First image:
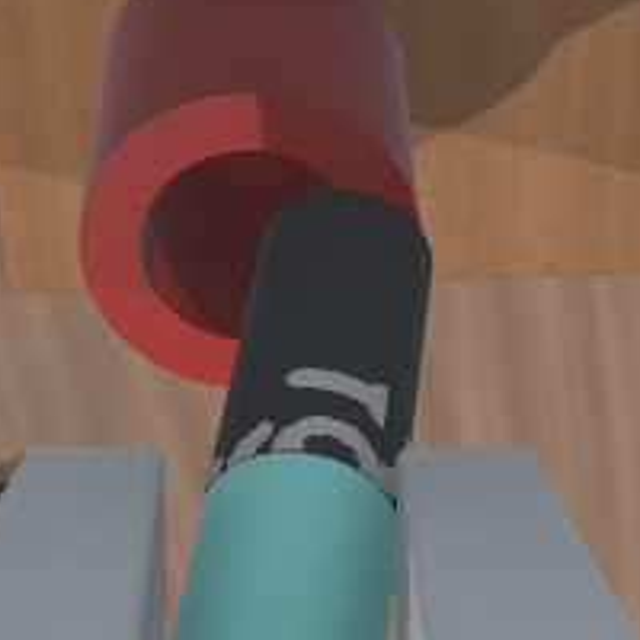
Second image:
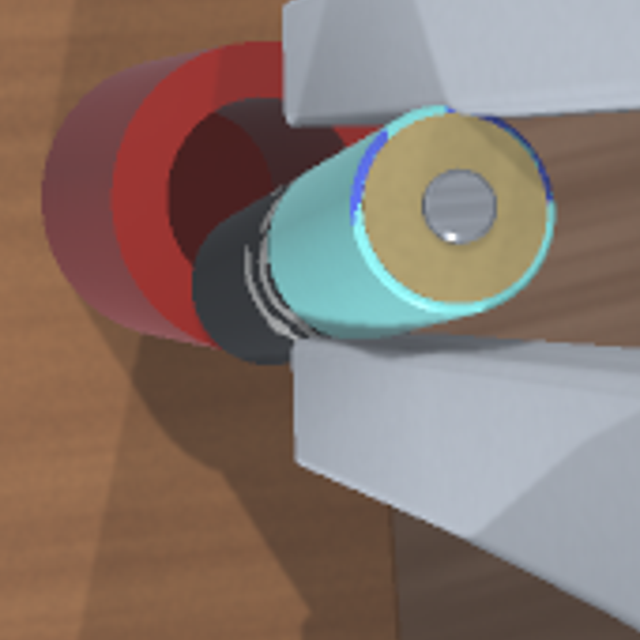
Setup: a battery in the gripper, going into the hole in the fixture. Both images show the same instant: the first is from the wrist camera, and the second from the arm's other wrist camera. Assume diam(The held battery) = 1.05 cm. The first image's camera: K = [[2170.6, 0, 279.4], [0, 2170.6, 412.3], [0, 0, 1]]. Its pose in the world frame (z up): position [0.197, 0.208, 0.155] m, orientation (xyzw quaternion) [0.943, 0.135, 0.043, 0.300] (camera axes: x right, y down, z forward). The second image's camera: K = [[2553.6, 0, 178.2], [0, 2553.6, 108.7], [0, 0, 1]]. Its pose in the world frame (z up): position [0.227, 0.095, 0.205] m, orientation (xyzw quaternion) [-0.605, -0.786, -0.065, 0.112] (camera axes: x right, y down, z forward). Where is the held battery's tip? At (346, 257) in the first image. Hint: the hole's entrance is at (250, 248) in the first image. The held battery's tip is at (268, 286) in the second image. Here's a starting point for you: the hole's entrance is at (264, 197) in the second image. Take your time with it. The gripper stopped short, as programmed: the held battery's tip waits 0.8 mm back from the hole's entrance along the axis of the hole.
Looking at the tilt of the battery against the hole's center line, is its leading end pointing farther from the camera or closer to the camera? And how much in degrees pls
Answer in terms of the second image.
5 degrees farther

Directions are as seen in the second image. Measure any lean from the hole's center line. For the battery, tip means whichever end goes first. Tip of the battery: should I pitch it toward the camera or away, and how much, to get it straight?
Toward, 5°
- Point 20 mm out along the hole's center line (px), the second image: (361, 197)
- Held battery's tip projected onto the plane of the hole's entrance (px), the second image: (264, 286)
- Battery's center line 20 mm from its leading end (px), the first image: (309, 473)
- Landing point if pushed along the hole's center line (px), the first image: (346, 250)

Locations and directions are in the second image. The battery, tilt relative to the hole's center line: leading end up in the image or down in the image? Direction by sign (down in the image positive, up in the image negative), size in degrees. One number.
7

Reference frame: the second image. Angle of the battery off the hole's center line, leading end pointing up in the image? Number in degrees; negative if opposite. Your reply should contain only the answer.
-7
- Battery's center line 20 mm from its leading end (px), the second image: (340, 256)
